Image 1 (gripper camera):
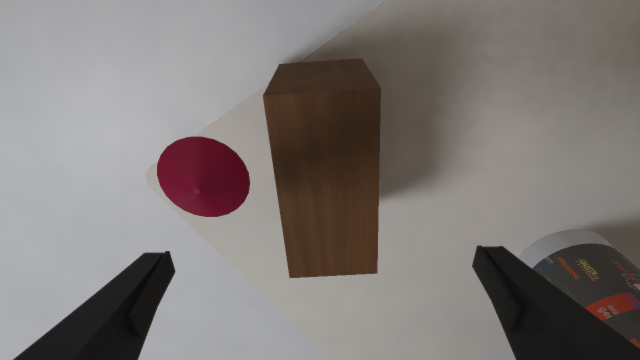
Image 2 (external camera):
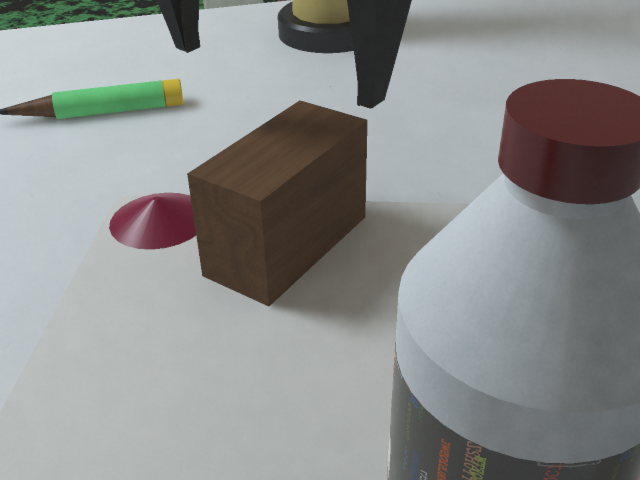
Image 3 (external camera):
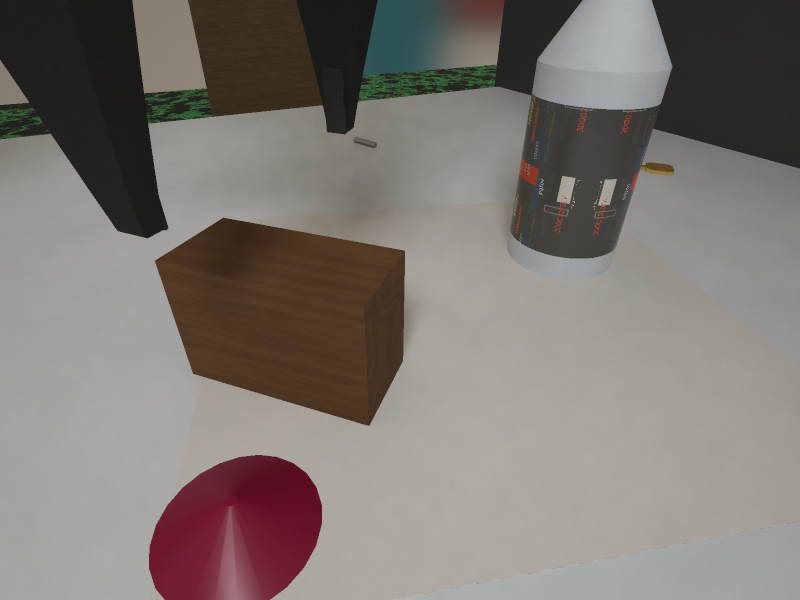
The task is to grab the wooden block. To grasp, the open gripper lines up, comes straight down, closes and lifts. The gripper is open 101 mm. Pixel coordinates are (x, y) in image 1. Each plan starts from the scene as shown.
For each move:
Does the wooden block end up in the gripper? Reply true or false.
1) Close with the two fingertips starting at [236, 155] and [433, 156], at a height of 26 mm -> true
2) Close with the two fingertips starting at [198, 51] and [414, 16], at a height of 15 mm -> false
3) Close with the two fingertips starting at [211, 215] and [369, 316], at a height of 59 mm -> false
